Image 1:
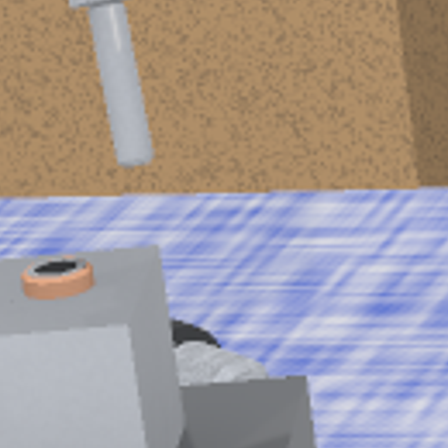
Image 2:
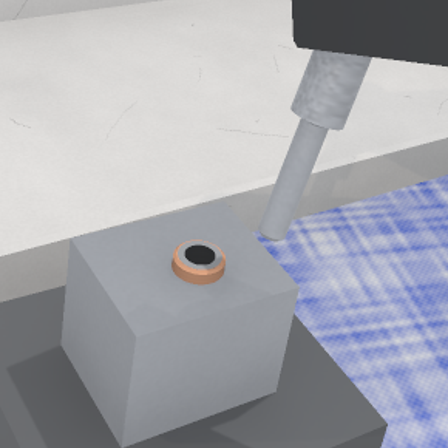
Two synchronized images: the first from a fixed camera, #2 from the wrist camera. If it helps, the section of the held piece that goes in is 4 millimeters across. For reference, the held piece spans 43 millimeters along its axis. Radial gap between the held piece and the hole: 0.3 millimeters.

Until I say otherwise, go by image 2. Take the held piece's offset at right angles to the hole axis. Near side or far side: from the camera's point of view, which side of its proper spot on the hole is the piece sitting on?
Near side
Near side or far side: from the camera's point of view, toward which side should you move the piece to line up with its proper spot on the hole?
Far side
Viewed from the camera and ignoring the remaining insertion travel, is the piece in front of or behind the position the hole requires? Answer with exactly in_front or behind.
in_front
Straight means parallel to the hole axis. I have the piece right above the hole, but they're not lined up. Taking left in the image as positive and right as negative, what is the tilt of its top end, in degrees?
-10.3°
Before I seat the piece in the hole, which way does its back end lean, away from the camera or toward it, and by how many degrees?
Away from the camera, by 15.3 degrees.
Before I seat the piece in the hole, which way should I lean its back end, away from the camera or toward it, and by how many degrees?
Toward the camera, by 15.3 degrees.
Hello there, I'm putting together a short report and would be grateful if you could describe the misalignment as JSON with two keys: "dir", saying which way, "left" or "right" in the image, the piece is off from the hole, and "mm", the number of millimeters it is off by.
{"dir": "right", "mm": 9.2}
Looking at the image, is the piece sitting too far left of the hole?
No
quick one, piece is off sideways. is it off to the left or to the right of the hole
to the right
